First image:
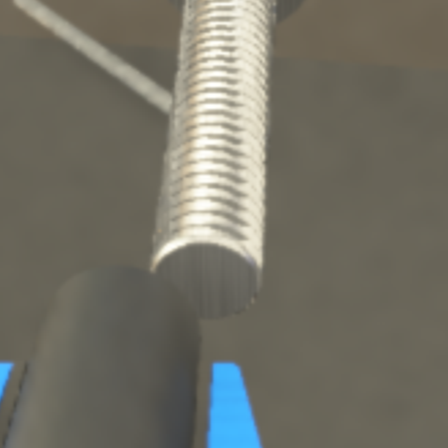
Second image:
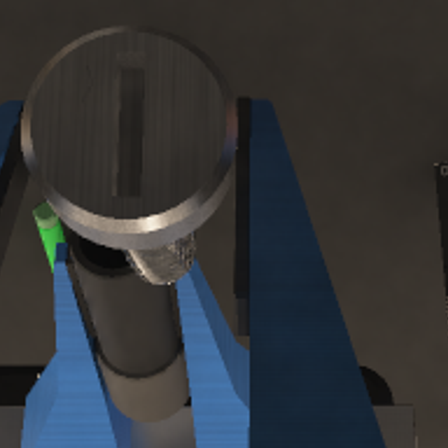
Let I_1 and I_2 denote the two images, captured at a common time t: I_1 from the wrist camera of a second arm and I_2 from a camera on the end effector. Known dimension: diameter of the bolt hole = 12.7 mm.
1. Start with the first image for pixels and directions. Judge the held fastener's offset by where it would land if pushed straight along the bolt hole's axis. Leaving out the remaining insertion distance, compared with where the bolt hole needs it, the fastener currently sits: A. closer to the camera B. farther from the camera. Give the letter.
A

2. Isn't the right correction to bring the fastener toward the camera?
No

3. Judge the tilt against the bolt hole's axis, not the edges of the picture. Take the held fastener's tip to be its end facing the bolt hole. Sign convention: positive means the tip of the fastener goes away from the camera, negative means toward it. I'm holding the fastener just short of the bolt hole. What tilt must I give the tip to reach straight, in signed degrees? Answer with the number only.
-16.2

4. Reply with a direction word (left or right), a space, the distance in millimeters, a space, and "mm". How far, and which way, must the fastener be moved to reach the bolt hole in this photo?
left 7.9 mm

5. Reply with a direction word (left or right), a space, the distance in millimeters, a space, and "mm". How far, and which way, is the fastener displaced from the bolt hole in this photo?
right 7.9 mm

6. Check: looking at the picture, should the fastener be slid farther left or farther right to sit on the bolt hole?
Farther left
